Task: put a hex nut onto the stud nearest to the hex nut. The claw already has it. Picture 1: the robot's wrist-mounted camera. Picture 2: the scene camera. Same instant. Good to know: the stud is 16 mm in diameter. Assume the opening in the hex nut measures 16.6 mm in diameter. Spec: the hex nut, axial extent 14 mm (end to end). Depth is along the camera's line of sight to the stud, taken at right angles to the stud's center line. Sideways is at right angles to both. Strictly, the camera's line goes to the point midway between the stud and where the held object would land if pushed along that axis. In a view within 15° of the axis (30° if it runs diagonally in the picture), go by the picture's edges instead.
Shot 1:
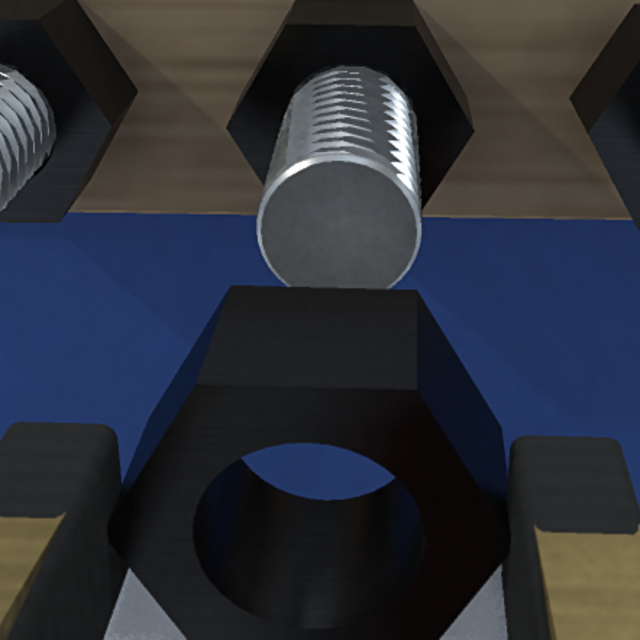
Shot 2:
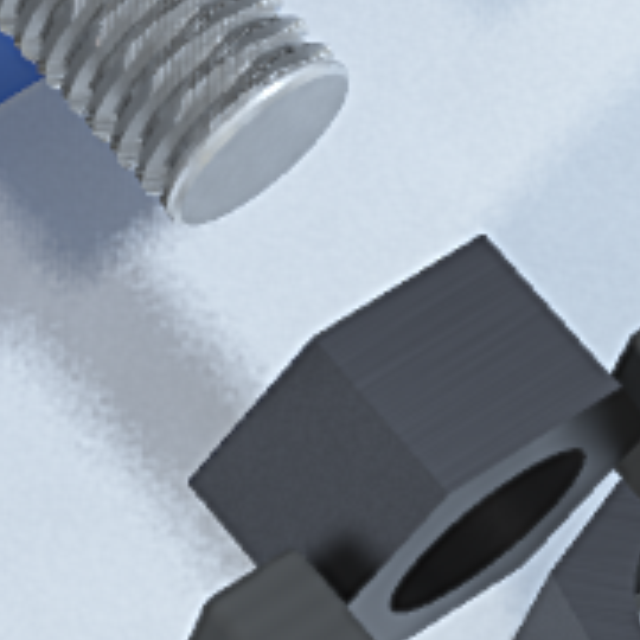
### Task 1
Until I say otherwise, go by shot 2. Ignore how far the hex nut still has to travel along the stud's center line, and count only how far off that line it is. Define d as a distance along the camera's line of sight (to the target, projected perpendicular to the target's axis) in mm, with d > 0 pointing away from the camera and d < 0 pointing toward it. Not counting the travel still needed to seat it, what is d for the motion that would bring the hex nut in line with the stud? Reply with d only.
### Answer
-9
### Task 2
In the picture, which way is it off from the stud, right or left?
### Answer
left
